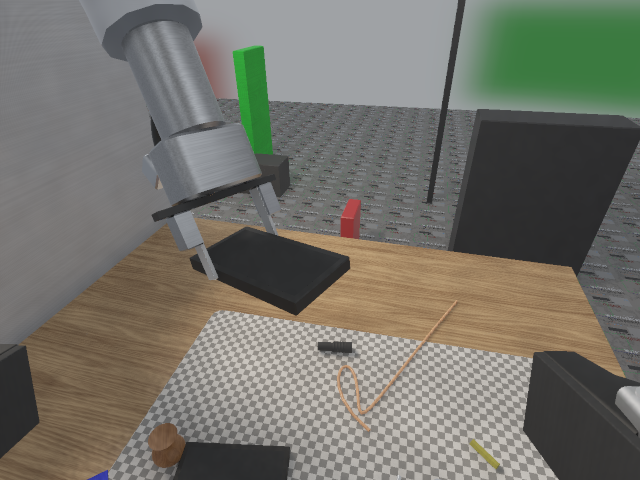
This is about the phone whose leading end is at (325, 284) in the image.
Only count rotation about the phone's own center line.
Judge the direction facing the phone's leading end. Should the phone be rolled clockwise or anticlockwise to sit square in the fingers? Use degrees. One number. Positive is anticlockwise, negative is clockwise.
-4
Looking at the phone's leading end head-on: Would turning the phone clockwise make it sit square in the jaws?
Yes
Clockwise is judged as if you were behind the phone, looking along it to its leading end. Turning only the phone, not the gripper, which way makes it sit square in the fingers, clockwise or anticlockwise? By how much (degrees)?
Anticlockwise, 4 degrees
